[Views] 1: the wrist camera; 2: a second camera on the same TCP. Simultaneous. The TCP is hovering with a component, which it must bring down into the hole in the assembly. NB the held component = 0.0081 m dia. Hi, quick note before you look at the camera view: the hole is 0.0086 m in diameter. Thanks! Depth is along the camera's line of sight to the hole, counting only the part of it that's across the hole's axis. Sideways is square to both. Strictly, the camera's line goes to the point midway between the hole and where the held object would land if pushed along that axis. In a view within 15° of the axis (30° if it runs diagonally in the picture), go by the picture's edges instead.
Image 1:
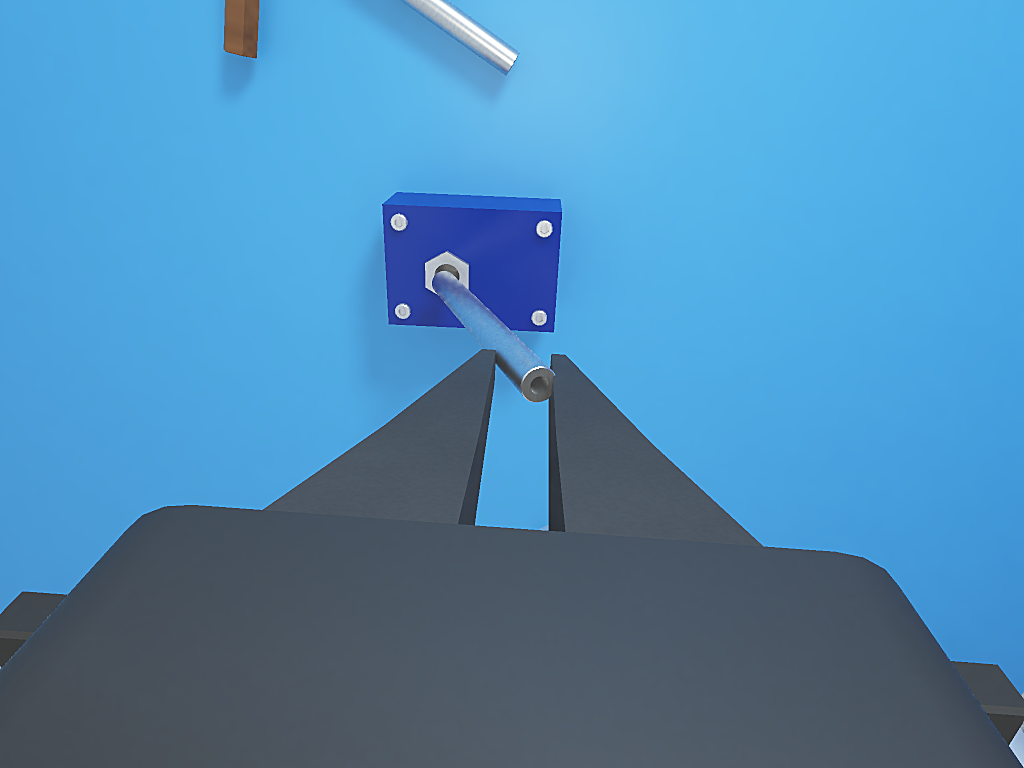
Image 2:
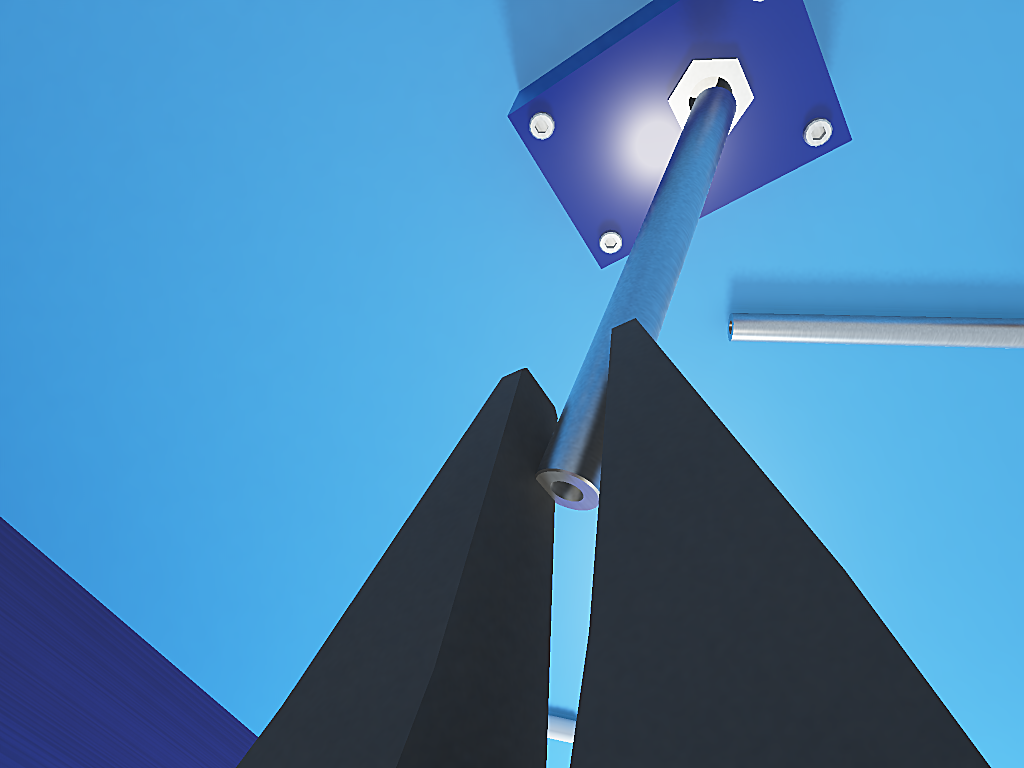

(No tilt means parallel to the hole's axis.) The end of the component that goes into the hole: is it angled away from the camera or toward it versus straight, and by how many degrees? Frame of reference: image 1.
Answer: Away from the camera, 12°
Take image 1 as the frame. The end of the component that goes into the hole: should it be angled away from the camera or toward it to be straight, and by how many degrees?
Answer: Toward the camera, 12°
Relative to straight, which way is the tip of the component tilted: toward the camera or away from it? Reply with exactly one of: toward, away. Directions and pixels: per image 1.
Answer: away
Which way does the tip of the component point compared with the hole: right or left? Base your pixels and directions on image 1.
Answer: Left
